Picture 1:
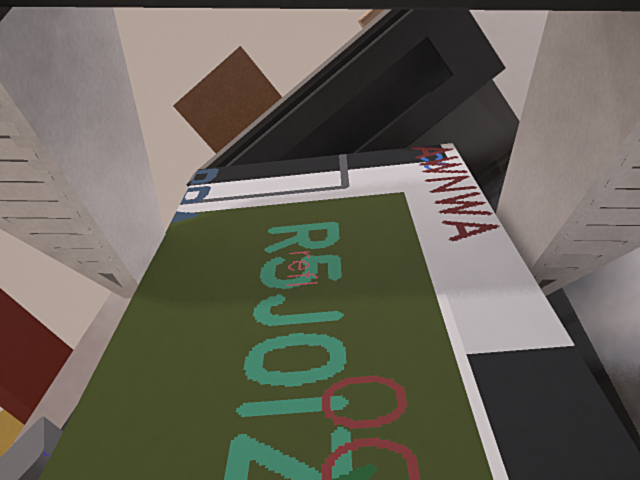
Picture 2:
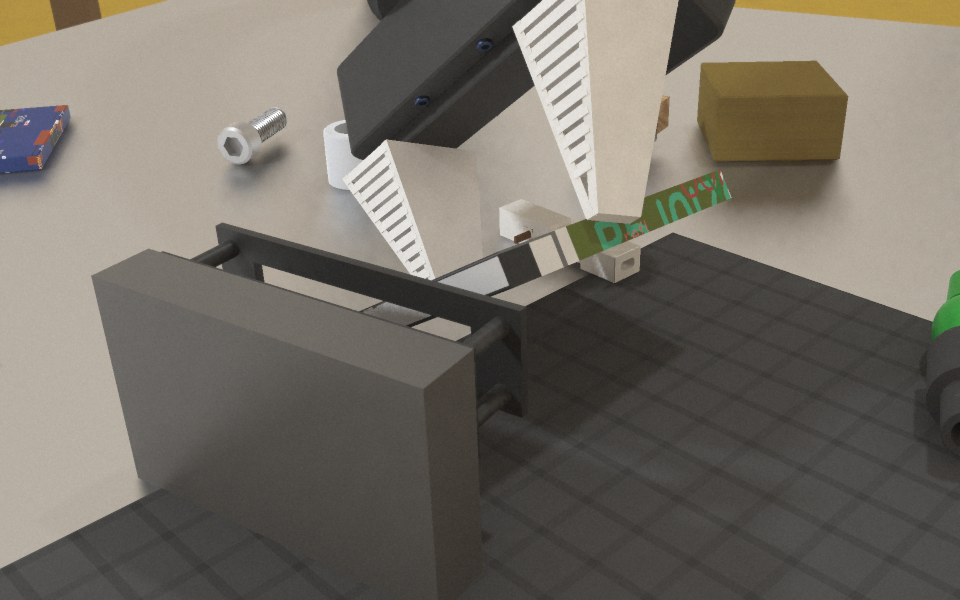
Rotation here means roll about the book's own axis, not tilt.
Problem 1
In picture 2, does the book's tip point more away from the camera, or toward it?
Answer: Toward
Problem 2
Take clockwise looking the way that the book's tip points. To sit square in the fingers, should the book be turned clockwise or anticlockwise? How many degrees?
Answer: 7 degrees clockwise
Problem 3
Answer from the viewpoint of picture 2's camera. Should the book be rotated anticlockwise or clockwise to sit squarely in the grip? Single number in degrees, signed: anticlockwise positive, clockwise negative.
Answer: 7
